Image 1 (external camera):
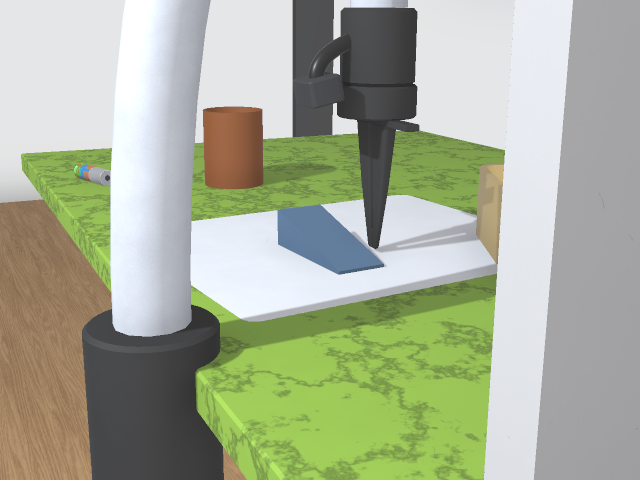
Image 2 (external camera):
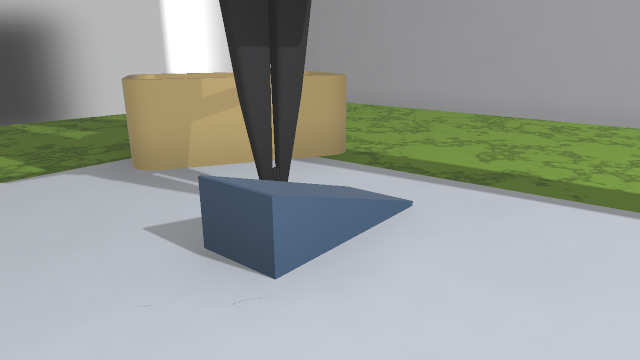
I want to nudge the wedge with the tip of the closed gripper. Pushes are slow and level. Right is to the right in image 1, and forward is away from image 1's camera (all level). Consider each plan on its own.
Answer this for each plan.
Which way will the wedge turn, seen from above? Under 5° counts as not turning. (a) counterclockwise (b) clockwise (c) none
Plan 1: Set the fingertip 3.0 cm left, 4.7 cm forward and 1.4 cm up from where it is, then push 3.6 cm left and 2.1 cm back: a
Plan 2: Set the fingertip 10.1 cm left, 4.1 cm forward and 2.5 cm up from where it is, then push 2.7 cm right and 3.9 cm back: a
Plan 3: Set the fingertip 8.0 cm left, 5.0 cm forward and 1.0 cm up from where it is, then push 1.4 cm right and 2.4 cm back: c
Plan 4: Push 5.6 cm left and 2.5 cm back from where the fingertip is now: b
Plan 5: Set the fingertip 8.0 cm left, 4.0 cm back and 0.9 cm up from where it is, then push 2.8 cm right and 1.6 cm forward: a
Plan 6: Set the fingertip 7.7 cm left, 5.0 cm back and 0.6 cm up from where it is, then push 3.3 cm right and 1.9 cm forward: a
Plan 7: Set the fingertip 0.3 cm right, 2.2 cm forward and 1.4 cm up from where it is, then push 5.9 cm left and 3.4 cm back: b
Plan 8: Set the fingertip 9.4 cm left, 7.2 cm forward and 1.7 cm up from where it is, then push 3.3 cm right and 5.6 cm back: c
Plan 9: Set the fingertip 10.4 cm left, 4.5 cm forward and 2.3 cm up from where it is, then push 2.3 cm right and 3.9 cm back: a
